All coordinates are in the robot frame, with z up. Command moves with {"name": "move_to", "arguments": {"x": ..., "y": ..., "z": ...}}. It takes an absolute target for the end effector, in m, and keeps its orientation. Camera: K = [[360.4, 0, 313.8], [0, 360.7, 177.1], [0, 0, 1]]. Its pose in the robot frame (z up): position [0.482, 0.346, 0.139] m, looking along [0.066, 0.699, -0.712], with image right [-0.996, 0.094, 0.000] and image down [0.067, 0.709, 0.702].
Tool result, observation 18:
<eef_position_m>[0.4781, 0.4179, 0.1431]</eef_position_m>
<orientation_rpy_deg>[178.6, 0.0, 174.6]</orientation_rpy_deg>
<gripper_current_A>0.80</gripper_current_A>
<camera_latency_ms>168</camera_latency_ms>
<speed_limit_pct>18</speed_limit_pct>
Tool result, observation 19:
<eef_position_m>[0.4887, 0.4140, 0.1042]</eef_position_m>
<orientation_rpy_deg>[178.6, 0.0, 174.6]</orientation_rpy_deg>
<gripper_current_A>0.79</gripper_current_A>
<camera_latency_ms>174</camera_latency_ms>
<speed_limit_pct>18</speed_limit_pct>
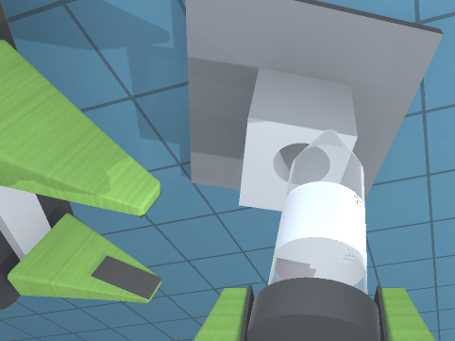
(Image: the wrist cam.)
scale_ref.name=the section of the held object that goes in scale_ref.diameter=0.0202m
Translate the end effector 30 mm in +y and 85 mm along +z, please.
{"name": "move_to", "arguments": {"x": 0.4887, "y": 0.4440, "z": 0.1892}}
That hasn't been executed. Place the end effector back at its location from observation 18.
{"name": "move_to", "arguments": {"x": 0.4781, "y": 0.4179, "z": 0.1431}}
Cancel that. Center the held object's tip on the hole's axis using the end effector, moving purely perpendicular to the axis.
{"name": "move_to", "arguments": {"x": 0.5004, "y": 0.4344, "z": 0.1042}}
